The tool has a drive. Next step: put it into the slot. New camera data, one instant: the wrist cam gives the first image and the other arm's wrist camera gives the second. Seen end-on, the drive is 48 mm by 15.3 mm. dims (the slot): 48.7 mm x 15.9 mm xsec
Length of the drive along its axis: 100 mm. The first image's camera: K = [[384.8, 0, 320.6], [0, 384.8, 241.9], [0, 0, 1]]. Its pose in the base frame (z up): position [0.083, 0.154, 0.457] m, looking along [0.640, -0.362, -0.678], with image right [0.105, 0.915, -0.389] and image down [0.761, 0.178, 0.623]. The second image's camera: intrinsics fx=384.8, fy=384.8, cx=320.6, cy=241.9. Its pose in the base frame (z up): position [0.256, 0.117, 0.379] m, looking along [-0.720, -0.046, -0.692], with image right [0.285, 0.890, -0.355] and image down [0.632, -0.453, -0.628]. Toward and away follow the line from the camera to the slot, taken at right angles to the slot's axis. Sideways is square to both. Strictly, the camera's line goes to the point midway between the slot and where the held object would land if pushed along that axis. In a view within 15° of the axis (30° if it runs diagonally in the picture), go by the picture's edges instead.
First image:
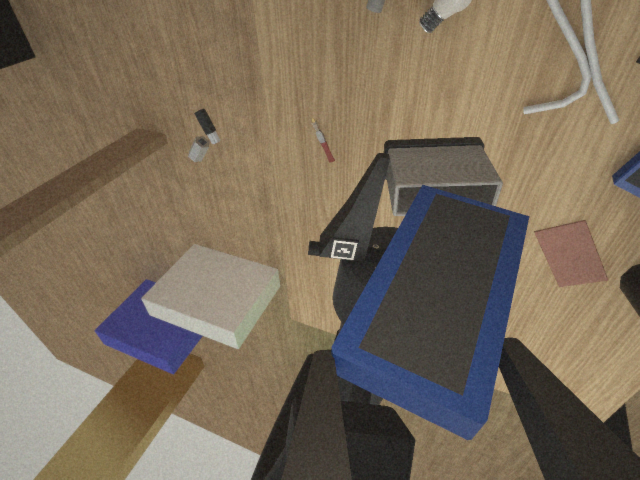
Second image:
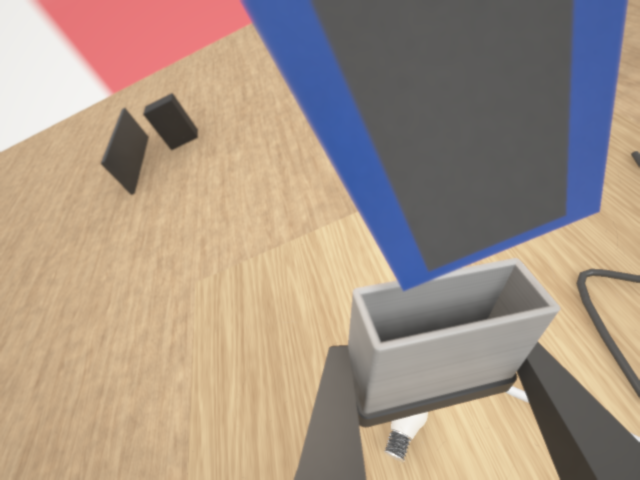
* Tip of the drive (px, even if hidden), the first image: (469, 211)
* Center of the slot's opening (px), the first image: (446, 200)
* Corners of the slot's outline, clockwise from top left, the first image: (399, 188), (498, 185), (490, 211), (397, 213)
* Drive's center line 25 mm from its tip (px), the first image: (456, 244)
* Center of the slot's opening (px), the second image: (454, 298)
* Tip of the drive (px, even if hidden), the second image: (482, 234)
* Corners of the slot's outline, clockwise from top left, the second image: (361, 292), (516, 262), (551, 304), (380, 341)
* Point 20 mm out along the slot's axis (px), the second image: (475, 245)
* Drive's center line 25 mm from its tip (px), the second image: (467, 165)
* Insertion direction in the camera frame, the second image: [0.00, 0.73, 0.69]
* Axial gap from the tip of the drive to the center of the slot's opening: 17 mm
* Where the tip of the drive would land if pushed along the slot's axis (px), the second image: (465, 278)
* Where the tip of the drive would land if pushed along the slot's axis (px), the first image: (460, 190)

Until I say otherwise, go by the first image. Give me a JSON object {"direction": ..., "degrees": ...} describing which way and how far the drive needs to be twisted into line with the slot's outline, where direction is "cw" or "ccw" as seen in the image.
{"direction": "ccw", "degrees": 4.7}

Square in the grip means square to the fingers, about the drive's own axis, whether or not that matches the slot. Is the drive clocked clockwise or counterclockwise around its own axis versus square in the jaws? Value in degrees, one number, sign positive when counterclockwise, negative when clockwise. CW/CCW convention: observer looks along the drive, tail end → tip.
0.5

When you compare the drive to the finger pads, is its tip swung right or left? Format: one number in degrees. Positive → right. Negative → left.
32.5

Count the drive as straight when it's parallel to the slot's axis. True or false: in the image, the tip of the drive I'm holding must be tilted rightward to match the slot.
False

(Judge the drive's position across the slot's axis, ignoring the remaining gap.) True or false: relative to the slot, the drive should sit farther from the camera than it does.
True

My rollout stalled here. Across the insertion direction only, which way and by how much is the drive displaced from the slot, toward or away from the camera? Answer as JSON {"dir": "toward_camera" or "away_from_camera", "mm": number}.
{"dir": "toward_camera", "mm": 2}

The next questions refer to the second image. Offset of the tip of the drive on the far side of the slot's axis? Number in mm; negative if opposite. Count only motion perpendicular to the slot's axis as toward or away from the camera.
9

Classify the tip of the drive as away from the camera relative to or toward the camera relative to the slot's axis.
Away
